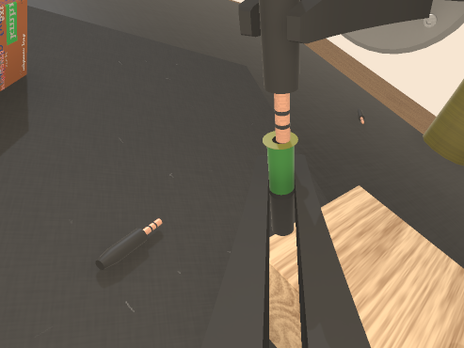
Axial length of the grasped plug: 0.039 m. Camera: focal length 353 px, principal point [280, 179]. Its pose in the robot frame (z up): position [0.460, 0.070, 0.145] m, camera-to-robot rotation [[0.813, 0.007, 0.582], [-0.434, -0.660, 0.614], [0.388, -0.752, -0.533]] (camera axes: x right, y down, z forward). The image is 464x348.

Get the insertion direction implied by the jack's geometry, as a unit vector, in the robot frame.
[0.39, -0.15, -0.91]

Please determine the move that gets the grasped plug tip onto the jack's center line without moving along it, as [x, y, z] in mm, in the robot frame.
[-0.1, 1.1, -0.2]

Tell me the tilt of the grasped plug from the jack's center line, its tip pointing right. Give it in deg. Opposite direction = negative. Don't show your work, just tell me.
0

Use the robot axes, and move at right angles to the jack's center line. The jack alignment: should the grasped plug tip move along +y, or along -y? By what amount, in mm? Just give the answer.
1.1 mm +y

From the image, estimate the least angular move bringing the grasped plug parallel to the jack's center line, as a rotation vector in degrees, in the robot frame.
[0, 0, 0]

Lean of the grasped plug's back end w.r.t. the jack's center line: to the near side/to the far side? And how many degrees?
0 degrees

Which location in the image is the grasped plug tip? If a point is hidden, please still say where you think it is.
[283, 141]

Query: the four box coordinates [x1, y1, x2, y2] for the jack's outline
[272, 135, 288, 144]

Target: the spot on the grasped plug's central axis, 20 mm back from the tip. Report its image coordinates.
[280, 59]

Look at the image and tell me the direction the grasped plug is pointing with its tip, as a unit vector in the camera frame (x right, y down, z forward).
[0.03, 0.78, 0.62]

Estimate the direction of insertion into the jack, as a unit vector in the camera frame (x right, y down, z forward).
[0.03, 0.78, 0.62]

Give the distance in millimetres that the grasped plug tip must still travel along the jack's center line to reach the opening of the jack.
0.2 mm

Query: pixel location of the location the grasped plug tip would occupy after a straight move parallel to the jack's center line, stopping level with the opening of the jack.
[283, 141]
